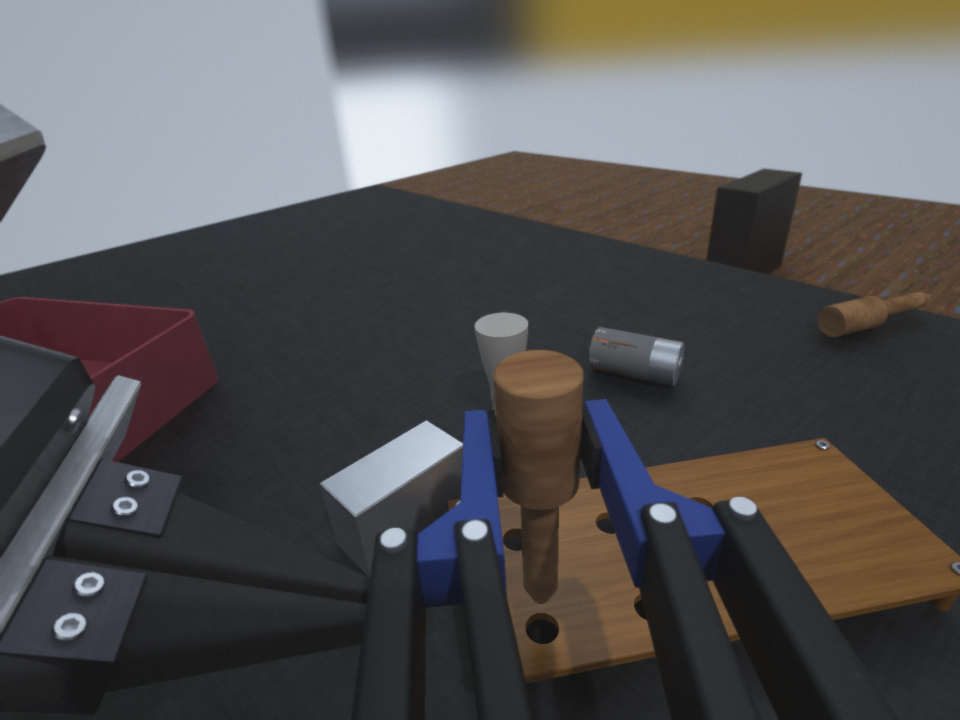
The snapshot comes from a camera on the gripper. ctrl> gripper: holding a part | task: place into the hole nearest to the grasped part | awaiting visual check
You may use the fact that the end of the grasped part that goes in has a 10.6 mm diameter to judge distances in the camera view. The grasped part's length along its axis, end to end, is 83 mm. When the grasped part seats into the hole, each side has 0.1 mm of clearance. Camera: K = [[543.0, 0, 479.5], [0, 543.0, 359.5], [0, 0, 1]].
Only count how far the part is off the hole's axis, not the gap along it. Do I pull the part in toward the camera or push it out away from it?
Pull it in toward the camera, 2 mm.
